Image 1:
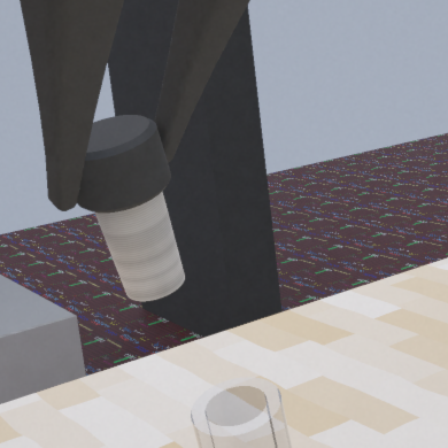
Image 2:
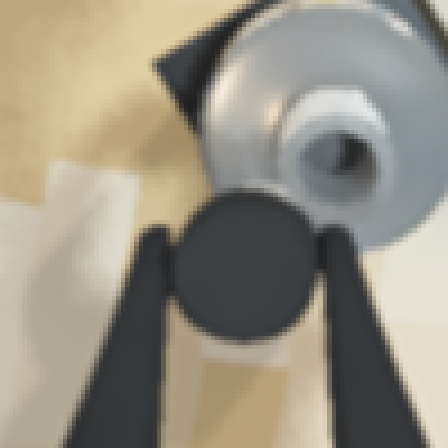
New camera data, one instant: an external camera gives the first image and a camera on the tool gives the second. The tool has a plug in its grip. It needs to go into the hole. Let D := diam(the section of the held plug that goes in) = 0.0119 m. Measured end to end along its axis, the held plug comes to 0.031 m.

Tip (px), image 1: (155, 284)
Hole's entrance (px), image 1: (236, 405)
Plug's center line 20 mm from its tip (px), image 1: (124, 187)
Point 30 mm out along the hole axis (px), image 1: (206, 280)
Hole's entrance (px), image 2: (337, 170)
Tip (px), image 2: (260, 222)
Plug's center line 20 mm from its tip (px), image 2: (249, 255)
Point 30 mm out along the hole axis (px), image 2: (345, 210)
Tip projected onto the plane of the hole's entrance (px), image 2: (266, 172)
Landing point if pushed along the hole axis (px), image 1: (195, 437)
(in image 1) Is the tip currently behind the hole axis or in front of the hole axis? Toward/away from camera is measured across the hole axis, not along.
In front
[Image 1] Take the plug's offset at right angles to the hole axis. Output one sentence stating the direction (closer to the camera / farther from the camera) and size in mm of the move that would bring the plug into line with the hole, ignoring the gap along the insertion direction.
Move it 6 mm farther from the camera.
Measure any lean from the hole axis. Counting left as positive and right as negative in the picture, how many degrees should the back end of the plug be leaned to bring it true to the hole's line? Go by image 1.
-3°
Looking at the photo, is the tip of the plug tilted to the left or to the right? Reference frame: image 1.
To the right.
